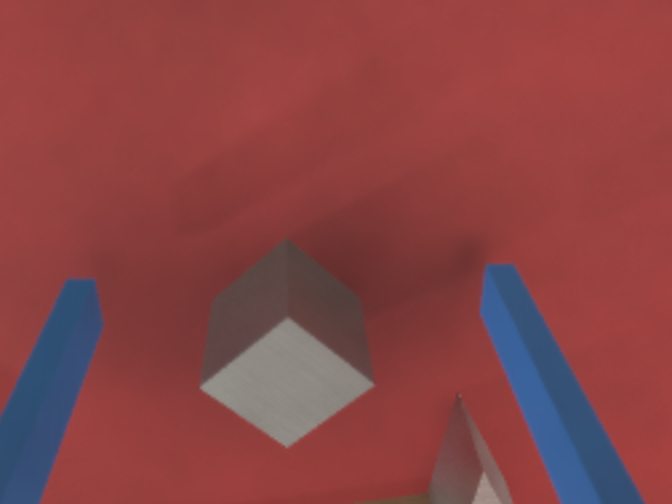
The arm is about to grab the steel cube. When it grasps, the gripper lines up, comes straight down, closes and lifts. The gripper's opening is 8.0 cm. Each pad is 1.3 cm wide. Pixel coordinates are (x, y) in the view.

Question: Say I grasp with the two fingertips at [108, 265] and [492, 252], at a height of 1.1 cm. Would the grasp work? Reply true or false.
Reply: false
